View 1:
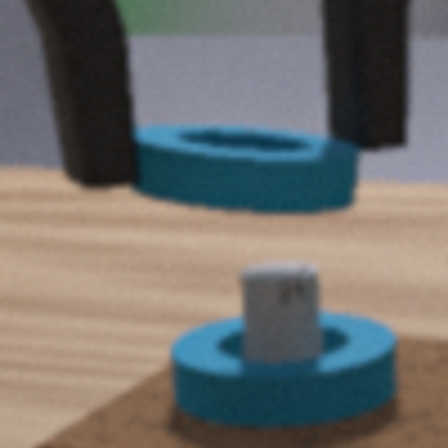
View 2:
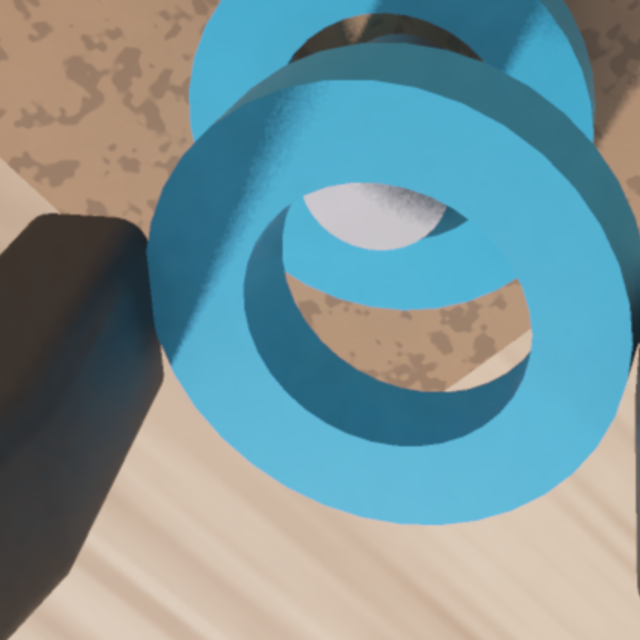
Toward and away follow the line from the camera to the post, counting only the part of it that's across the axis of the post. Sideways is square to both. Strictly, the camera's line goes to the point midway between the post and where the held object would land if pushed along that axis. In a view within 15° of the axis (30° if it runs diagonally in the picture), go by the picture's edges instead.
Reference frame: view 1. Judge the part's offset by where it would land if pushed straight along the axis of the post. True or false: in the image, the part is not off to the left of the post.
False
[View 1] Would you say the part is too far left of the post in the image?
Yes
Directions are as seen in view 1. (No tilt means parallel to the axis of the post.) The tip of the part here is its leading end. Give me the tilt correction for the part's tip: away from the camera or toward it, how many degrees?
Away from the camera, 3°
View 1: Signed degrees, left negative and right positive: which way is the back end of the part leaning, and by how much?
+8°
